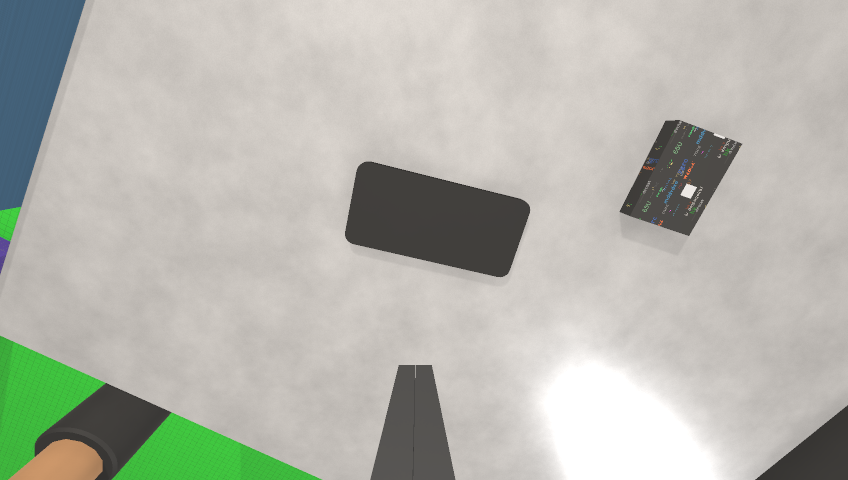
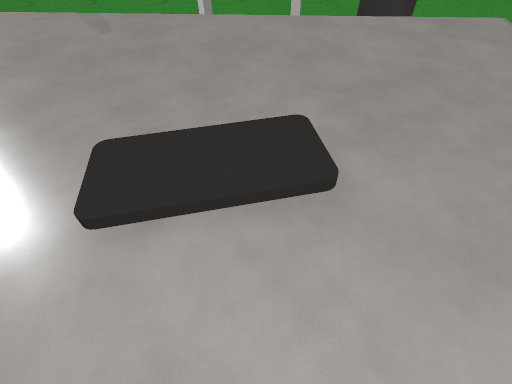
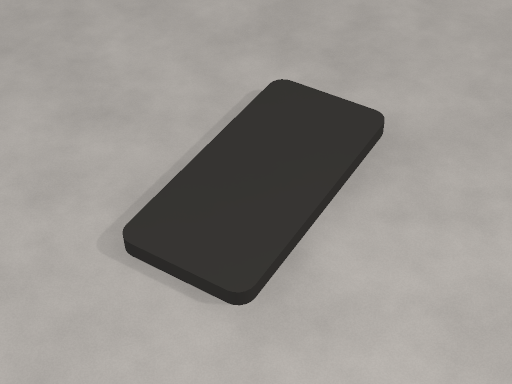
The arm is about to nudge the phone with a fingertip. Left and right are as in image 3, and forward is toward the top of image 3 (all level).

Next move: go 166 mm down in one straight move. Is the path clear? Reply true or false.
true
